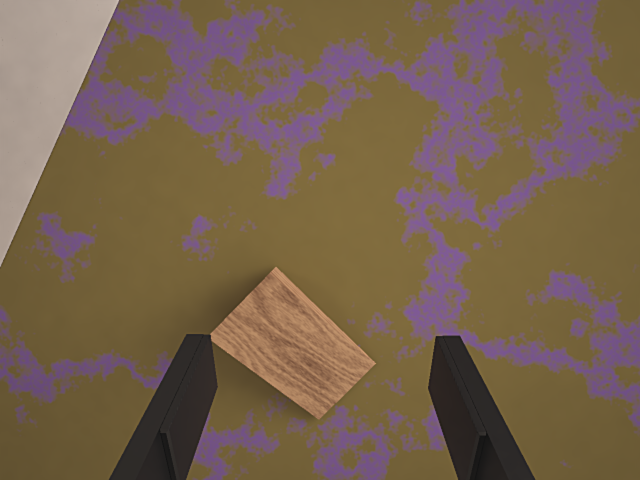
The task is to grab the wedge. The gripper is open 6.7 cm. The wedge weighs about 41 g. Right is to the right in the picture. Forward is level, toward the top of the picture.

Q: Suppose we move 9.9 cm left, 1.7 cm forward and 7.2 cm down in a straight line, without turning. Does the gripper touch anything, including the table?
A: No
